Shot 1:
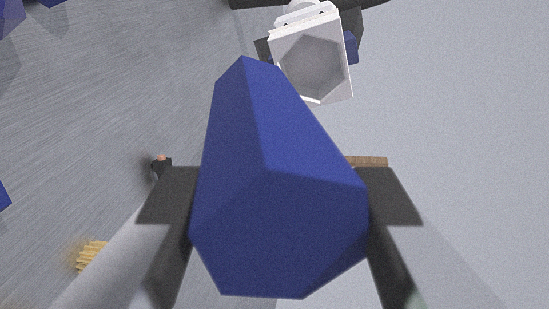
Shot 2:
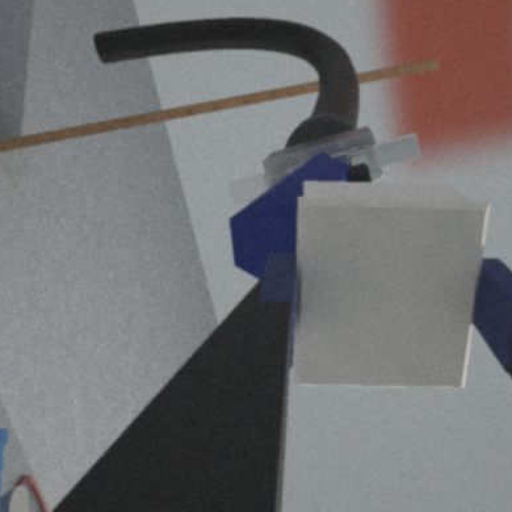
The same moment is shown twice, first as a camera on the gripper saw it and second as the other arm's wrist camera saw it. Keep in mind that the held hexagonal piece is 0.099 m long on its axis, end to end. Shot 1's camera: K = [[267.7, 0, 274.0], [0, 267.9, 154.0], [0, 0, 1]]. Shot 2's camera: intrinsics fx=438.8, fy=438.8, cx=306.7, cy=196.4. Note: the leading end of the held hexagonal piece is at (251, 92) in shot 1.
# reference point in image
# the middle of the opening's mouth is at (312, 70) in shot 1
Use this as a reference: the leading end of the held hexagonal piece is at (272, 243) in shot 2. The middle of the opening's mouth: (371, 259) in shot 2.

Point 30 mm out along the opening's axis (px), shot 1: (314, 89)
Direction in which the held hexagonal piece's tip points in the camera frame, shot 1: [-0.14, -0.50, 0.86]
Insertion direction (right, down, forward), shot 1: [0.08, -0.56, 0.82]
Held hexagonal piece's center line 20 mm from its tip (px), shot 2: (287, 226)
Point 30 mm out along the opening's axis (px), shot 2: (358, 226)
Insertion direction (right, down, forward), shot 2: [0.01, 0.26, -0.97]
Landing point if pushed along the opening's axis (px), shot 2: (266, 280)
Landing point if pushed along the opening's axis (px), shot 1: (259, 73)

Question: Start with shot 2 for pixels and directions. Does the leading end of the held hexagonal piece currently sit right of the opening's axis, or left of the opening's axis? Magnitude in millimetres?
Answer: 31 mm left

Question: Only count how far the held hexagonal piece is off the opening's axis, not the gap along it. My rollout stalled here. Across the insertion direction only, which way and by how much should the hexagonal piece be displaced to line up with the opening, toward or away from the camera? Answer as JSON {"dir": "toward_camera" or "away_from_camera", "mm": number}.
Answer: {"dir": "toward_camera", "mm": 4}

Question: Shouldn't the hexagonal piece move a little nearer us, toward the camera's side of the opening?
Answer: Yes

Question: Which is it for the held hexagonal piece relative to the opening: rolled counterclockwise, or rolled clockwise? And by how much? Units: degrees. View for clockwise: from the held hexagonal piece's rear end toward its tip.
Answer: 6 deg clockwise

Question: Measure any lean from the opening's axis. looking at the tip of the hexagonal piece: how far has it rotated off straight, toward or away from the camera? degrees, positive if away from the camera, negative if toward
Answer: -2°

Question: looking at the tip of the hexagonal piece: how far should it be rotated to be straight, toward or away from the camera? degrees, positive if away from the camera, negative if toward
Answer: +2°

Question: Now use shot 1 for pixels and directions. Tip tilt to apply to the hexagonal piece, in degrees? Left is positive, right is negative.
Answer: -12°

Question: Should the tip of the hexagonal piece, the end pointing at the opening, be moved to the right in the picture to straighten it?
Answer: Yes

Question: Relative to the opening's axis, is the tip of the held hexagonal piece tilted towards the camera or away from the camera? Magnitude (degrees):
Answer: 6 deg away

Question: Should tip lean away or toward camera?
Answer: toward
